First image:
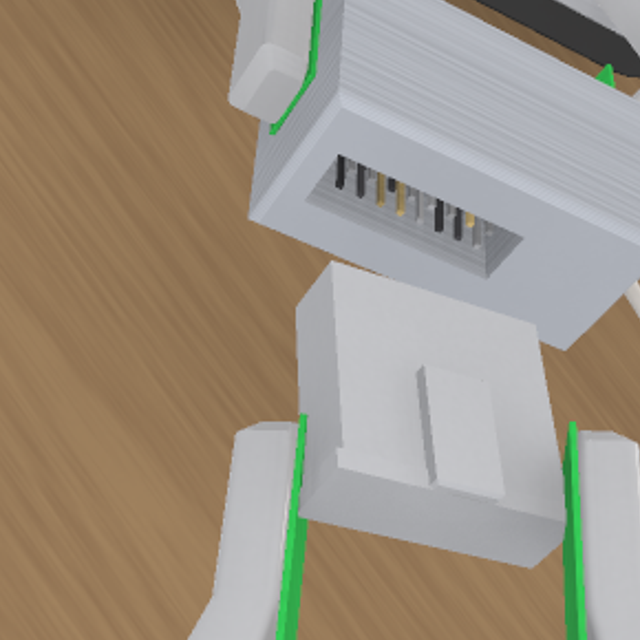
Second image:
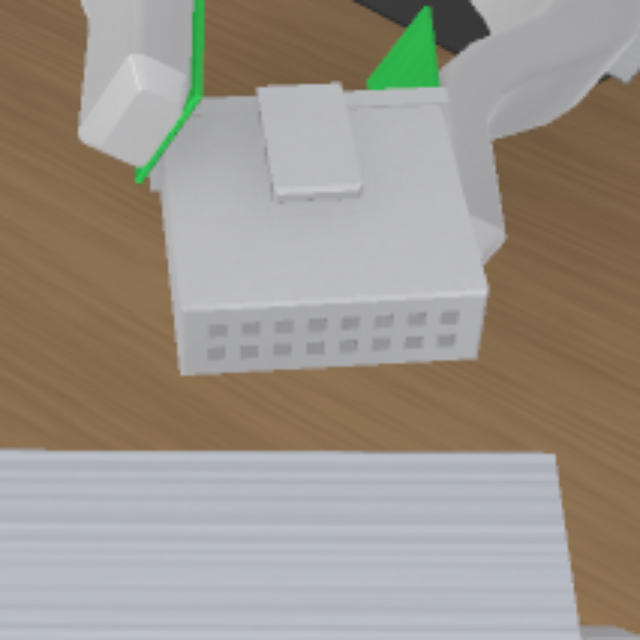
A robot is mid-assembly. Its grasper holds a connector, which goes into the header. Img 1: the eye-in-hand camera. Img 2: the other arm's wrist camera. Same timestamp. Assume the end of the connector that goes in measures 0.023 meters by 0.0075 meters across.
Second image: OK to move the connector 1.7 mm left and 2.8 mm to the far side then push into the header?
Not yet. Swing the connector's rear end 6 deg right, pivoting on its leading end. Then make that move, and guide it straight in.
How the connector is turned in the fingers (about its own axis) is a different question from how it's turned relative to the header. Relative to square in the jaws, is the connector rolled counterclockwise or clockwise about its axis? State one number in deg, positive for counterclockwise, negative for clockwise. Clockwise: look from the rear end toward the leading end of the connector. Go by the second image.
-30
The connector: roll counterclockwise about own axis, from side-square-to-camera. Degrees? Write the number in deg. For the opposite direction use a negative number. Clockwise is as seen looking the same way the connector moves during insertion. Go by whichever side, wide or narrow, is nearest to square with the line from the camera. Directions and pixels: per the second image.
11
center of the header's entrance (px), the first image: [415, 219]
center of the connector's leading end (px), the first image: [417, 314]
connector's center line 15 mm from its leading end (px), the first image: [431, 439]
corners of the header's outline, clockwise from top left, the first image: [338, 154], [524, 237], [486, 279], [303, 201]
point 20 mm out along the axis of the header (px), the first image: [415, 359]
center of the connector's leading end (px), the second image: [332, 335]
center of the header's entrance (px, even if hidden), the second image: [317, 538]
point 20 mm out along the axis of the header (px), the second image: [311, 333]
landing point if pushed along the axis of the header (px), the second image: [340, 512]
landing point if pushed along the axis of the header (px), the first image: [418, 197]
